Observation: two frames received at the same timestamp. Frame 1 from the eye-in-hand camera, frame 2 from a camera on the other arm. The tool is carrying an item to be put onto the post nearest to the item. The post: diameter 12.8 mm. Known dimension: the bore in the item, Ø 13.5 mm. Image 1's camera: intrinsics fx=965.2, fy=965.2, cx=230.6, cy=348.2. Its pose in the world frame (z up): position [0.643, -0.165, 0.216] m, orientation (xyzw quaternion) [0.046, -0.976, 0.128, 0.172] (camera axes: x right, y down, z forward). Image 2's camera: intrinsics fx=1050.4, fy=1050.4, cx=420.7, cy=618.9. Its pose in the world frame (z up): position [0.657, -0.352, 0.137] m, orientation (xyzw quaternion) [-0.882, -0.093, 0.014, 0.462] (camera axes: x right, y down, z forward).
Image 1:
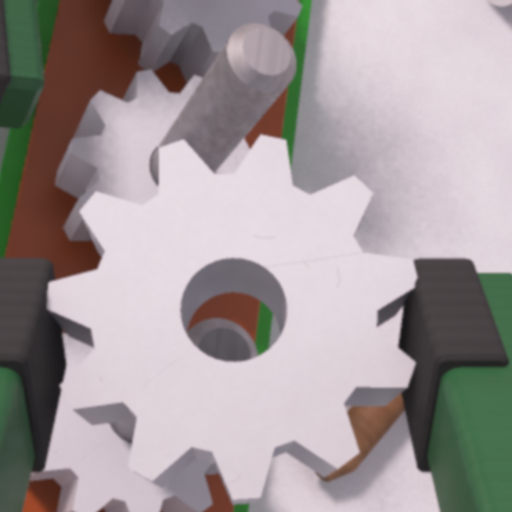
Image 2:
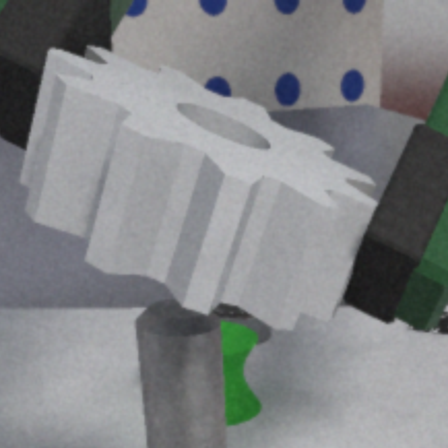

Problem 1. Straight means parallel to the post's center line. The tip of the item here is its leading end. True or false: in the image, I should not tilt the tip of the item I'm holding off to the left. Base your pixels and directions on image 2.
True
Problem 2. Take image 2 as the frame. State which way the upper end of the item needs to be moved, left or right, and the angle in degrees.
Left, 20 degrees
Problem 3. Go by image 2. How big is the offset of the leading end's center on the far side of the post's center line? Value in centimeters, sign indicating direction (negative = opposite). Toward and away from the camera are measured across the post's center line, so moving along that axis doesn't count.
-0.1
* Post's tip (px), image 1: [224, 355]
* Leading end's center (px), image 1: [233, 337]
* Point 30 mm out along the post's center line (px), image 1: [306, 300]
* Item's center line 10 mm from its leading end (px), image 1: [233, 322]
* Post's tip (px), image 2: [177, 308]
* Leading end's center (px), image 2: [186, 245]
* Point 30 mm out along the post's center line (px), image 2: [161, 89]
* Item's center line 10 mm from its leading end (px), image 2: [207, 179]
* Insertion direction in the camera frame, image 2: [-0.06, 0.82, 0.57]
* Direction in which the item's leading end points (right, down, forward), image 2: [-0.41, 0.76, 0.51]
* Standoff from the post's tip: 1.0 cm
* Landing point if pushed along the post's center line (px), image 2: [190, 310]
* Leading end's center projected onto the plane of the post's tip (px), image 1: [211, 353]
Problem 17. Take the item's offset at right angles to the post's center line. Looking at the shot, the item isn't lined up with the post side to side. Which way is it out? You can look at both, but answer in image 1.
Left
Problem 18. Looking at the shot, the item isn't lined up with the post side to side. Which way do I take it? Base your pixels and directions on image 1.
Right
